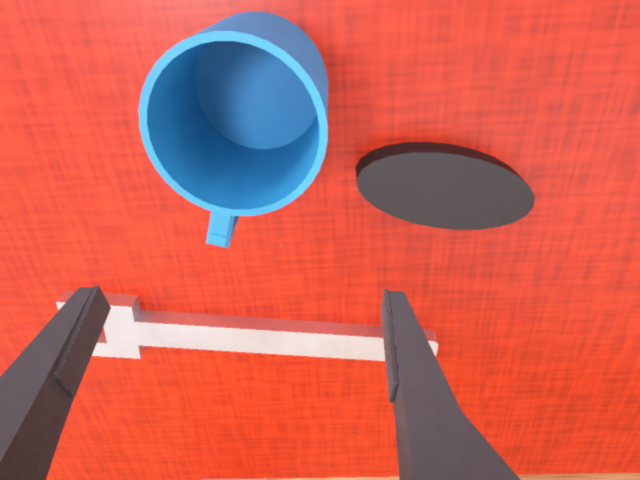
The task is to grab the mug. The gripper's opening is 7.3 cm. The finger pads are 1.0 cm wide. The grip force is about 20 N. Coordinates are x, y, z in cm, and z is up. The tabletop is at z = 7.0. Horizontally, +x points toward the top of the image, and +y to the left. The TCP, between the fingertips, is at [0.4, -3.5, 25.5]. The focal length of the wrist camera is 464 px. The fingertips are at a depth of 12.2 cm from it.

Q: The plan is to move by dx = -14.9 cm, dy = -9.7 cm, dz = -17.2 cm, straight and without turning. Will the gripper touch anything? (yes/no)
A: no
